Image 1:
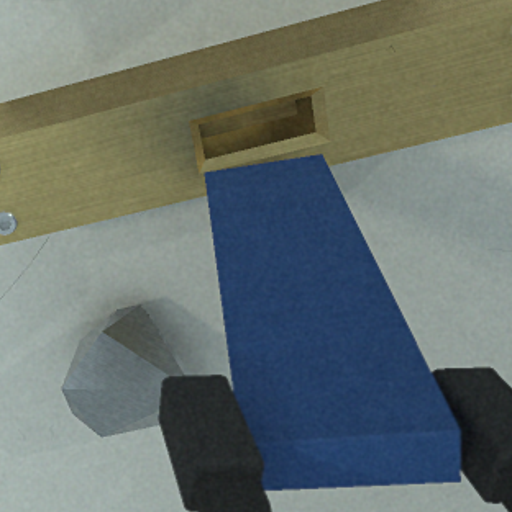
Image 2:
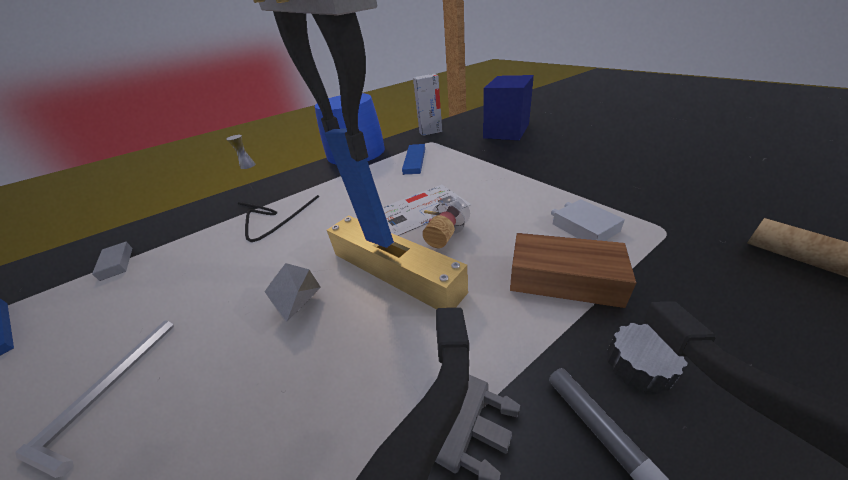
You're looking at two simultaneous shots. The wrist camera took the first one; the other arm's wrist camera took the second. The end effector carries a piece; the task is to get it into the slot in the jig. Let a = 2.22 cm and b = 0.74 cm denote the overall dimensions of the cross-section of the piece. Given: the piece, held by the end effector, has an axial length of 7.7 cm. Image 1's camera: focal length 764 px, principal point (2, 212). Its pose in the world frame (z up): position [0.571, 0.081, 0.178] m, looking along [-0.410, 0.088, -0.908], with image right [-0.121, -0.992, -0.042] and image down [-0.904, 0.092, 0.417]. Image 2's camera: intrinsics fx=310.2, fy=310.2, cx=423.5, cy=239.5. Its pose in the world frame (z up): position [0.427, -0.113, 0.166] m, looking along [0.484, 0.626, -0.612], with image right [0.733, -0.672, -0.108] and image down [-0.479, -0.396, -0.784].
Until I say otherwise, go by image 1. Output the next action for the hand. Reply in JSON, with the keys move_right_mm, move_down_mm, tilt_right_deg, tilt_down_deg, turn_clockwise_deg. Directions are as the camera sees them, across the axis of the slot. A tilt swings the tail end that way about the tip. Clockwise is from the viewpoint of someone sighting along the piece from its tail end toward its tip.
{"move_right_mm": 0.4, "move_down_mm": -7.1, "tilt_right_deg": 8, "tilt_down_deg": -2, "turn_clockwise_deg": -2}
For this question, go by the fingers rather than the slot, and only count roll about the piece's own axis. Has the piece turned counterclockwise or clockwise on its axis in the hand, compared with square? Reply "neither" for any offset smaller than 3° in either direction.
counterclockwise
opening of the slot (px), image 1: (259, 131)
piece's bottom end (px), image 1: (263, 179)
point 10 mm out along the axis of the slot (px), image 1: (273, 148)
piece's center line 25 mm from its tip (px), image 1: (281, 239)
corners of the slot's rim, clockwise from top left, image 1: (200, 127), (314, 98), (319, 135), (207, 163)
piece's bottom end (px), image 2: (379, 241)
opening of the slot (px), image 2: (390, 247)
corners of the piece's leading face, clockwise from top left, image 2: (366, 240), (373, 235), (394, 242), (386, 248)
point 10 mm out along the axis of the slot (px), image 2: (388, 236)
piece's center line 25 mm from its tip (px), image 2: (368, 210)
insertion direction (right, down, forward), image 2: [0.11, 0.78, 0.61]
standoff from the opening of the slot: 8.7 mm
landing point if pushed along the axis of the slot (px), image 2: (382, 251)
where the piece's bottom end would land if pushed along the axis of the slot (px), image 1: (252, 163)
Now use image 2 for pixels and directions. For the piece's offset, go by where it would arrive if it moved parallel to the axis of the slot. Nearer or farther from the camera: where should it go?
farther
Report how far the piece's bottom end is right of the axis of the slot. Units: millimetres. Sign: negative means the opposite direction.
-6.8
